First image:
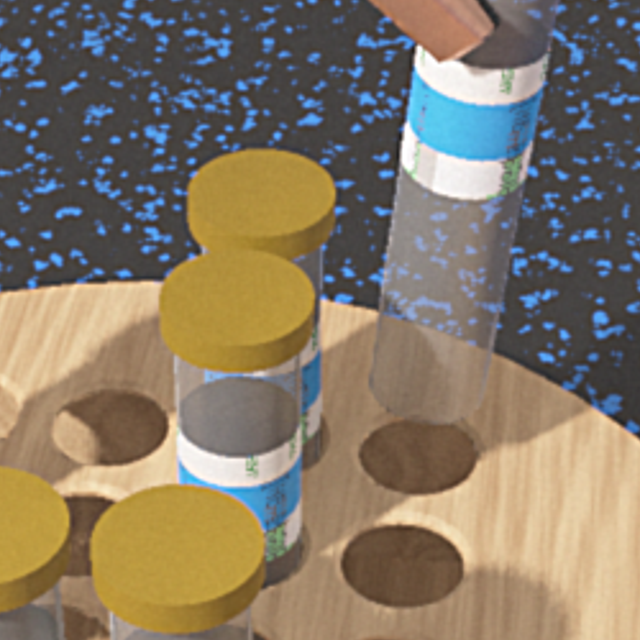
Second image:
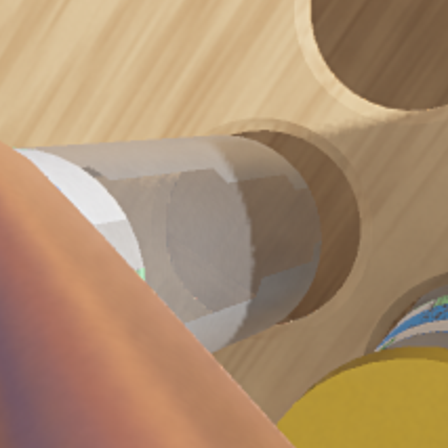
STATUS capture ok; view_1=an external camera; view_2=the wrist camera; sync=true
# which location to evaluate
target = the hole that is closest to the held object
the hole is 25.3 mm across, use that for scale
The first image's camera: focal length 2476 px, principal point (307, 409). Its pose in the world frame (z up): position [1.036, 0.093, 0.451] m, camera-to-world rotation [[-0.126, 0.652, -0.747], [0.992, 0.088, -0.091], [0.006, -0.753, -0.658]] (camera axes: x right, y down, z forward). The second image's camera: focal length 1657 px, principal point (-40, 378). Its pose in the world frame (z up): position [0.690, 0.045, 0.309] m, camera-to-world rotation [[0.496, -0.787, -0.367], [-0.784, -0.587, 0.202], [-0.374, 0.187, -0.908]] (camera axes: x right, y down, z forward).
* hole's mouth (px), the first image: (418, 450)
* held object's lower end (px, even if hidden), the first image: (425, 389)
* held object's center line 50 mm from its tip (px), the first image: (459, 193)
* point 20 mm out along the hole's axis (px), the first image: (421, 378)
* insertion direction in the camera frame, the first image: [-0.01, 0.75, 0.66]
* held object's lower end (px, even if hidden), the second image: (222, 237)
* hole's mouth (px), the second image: (258, 230)
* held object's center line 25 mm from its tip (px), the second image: (147, 255)
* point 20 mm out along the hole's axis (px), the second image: (222, 248)
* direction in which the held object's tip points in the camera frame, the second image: [0.45, -0.15, 0.88]
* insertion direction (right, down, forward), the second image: [0.37, -0.19, 0.91]
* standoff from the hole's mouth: 17.5 mm
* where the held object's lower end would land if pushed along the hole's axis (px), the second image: (254, 222)
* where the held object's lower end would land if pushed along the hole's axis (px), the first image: (422, 452)
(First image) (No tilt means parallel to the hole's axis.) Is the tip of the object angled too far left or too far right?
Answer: Too far left
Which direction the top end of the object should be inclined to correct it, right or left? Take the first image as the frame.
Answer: It should be inclined to the left.
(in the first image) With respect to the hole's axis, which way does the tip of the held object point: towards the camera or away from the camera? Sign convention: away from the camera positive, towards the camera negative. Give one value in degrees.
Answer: -1
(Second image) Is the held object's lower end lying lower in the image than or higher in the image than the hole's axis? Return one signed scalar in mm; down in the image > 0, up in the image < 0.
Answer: -1.0
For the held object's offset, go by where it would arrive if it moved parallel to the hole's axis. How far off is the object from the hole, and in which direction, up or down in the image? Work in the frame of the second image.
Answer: 1.0 mm up
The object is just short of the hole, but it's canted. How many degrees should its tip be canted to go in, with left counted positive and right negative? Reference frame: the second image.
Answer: +5°
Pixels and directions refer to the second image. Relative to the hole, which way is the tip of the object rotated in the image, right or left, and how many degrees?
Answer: Right, 5 degrees
